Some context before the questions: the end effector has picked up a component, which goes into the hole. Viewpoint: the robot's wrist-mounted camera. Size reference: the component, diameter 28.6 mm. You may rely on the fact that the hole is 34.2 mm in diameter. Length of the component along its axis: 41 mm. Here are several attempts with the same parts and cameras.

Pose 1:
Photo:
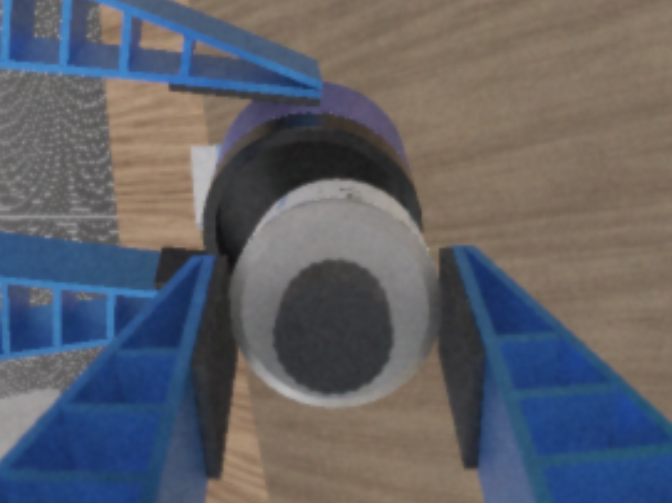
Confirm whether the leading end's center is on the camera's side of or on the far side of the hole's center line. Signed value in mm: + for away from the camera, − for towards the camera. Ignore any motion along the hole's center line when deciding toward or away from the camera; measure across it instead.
0
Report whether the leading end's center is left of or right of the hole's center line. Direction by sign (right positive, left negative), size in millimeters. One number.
4
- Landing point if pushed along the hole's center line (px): [336, 231]

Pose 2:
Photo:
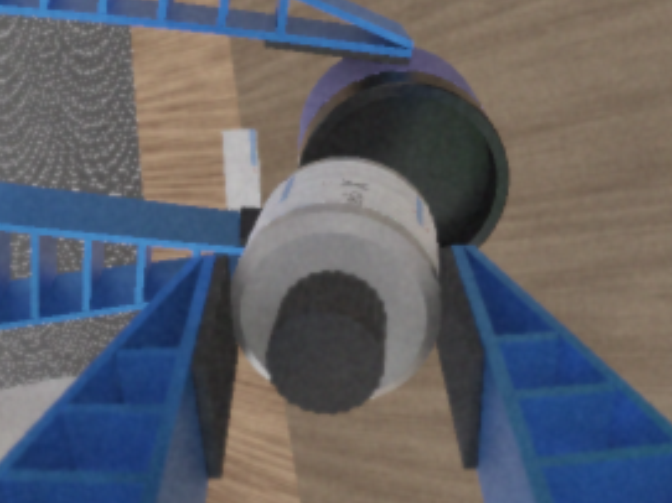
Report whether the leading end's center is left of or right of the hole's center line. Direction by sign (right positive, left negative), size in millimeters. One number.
-11
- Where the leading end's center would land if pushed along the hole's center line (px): [344, 192]

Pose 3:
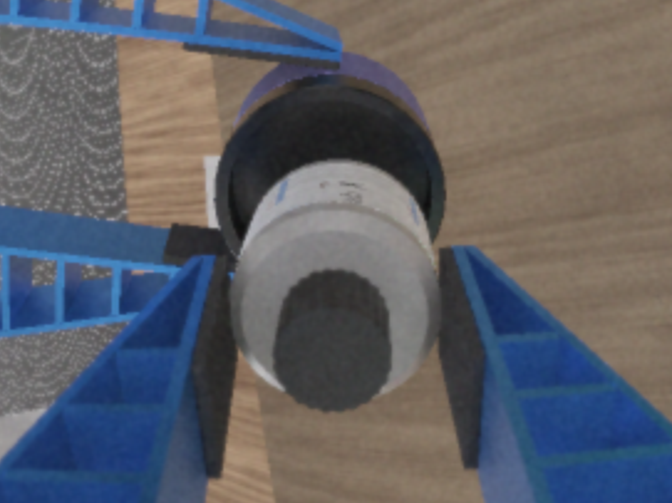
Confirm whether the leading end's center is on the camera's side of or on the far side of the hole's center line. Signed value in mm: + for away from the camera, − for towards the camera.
5
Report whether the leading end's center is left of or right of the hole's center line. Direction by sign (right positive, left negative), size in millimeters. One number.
2
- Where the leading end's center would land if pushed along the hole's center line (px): [338, 225]
